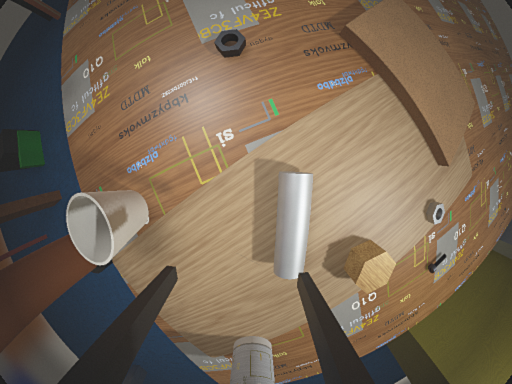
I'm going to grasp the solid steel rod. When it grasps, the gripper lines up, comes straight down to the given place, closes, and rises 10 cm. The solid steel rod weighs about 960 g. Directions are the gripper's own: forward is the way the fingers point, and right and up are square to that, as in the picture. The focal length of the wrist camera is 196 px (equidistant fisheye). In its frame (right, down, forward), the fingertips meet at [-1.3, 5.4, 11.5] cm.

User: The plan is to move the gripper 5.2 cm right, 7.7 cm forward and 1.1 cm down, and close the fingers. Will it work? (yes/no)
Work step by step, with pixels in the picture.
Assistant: Open fingertips: [255, 244] and [329, 243]
Their height above the table: 3.9 cm
Way in: clear.
Between the pads: nothing. They close 0.3 cm short of it.
Answer: no

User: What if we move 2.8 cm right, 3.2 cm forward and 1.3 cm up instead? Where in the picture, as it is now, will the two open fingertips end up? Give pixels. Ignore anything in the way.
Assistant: [223, 239] and [324, 240]

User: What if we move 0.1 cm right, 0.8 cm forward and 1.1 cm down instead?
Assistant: [184, 279] and [295, 284]

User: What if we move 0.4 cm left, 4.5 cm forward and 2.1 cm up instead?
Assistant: [189, 222] and [284, 225]

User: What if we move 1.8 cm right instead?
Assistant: [203, 276] and [323, 277]
